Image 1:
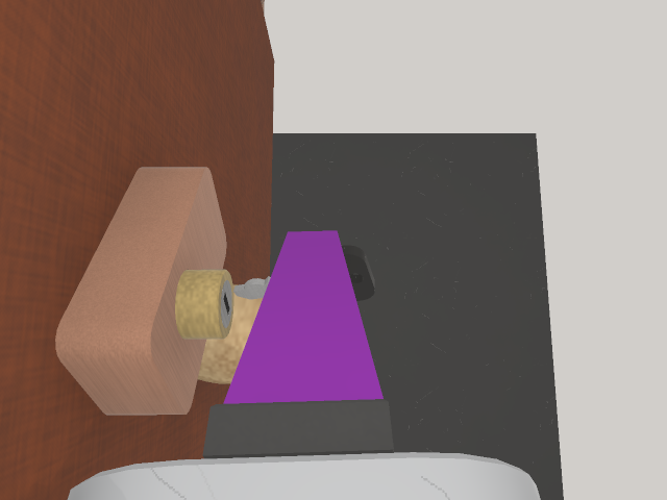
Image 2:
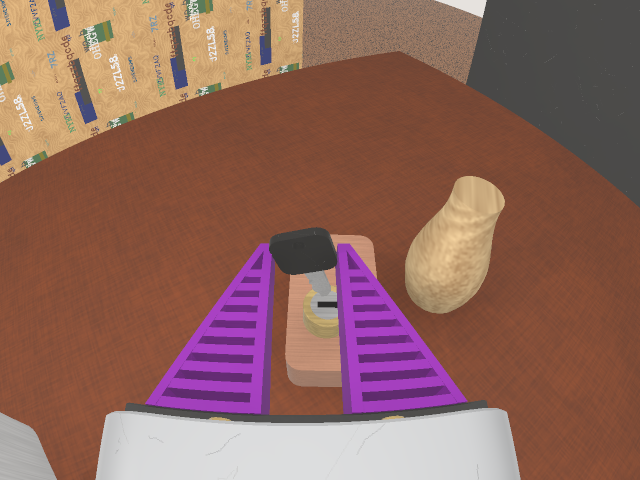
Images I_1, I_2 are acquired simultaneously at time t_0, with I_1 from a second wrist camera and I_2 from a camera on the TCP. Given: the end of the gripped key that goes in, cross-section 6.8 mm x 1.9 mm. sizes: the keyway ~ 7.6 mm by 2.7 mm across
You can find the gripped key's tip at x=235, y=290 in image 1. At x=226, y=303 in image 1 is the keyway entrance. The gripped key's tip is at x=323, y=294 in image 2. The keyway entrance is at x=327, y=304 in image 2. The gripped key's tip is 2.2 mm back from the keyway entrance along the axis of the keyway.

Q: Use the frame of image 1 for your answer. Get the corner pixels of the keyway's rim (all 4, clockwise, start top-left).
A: x=225, y=291, x=229, y=308, x=228, y=316, x=223, y=299
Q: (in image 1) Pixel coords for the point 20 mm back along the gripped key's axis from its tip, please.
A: x=305, y=281
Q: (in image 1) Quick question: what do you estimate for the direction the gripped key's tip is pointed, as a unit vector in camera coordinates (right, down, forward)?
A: [-0.96, 0.15, 0.23]
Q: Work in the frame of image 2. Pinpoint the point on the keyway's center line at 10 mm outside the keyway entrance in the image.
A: x=328, y=290
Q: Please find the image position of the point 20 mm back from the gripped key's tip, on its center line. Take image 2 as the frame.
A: x=310, y=265
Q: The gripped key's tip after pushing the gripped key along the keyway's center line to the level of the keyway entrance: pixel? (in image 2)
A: x=323, y=297
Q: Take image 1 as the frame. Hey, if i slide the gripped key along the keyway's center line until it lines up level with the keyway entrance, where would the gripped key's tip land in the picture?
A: x=227, y=290
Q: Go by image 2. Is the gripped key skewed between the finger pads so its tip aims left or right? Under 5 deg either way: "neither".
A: Right
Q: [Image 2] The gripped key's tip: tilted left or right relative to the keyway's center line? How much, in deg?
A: 15 deg right
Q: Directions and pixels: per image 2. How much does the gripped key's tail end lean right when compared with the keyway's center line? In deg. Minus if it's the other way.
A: -15
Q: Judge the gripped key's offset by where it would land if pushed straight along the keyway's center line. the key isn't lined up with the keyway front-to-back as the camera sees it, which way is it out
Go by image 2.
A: back, away from the camera
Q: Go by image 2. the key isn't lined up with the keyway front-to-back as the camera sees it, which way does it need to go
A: forward, toward the camera
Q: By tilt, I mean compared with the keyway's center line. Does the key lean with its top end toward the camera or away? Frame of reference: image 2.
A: toward
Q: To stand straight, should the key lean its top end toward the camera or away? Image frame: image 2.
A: away
